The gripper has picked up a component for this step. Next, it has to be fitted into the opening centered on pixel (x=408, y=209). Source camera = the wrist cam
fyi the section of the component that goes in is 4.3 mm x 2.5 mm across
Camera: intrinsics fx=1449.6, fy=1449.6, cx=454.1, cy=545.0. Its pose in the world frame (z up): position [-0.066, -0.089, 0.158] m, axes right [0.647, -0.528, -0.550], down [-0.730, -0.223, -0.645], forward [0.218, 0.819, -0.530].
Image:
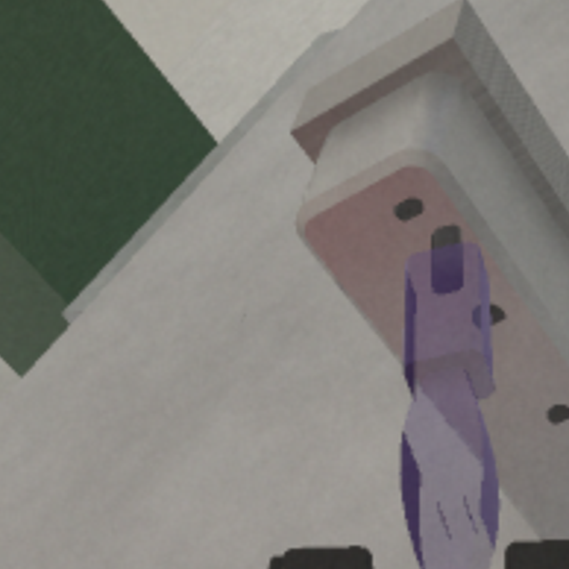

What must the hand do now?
Tilt the component's tail end 8° left, pivoting on its tip. Turn it 19° counterclockwise, as seen from its tail end. Shift the component 6.1 mm left and 6.5 mm to the far side. Then slide it straight in.
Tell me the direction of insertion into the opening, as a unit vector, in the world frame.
[0.74, 0.67, 0.00]
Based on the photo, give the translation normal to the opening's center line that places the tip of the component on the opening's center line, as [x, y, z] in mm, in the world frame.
[-5.9, 6.6, 0.1]
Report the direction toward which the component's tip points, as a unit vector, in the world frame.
[0.67, 0.74, 0.10]
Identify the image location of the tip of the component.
[446, 233]
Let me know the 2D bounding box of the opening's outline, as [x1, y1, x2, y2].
[393, 197, 424, 221]
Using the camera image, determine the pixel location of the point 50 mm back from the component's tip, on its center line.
[450, 486]
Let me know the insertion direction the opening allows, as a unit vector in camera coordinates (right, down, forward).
[0.13, -0.69, 0.71]
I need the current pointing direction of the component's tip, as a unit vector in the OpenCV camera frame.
[-0.01, -0.72, 0.69]
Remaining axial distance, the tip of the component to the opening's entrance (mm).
13.4 mm
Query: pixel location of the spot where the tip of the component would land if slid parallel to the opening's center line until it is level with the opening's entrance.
[459, 182]
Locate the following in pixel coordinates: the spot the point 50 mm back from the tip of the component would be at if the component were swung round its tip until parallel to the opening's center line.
[387, 473]
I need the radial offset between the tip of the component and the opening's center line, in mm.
8.9 mm
